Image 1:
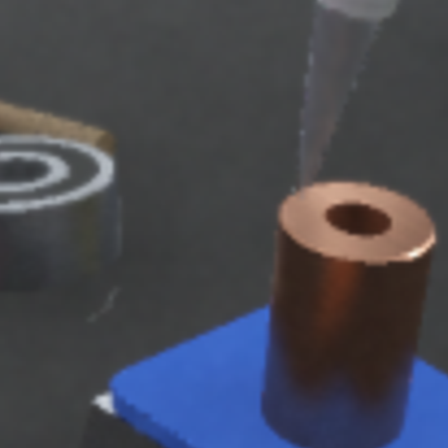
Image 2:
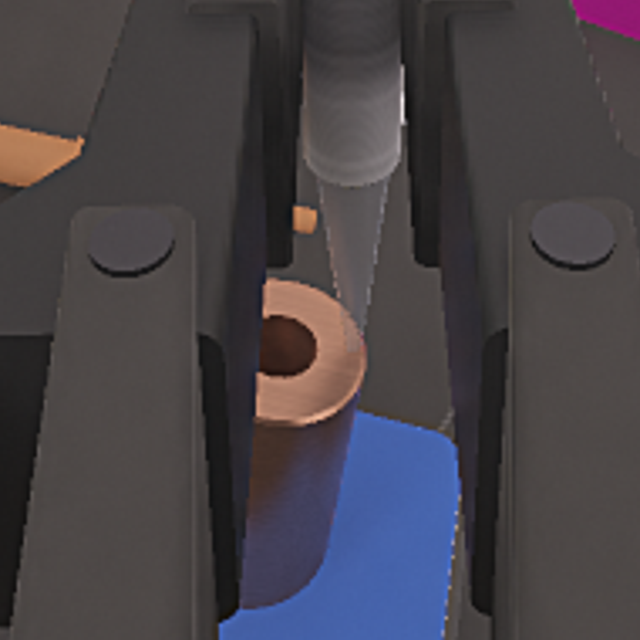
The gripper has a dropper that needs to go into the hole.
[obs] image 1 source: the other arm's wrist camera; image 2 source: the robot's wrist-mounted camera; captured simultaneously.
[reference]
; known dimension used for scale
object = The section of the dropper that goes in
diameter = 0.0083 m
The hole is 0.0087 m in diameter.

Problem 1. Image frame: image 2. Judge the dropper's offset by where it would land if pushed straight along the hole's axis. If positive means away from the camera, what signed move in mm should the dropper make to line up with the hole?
-2 mm
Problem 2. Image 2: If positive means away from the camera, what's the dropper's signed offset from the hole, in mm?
+2 mm
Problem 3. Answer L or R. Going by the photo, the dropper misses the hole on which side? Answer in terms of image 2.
R
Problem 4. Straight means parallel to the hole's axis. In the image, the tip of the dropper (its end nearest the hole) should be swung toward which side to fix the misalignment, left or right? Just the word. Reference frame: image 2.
left
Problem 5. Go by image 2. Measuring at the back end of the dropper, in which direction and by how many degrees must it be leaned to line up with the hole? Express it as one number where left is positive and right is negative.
-9°
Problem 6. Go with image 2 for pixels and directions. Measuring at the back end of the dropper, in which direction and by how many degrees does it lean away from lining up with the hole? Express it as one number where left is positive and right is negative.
+9°
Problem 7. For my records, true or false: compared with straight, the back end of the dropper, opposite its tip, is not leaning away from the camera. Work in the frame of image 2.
True
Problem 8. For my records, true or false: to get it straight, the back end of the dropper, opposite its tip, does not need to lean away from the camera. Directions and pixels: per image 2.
False
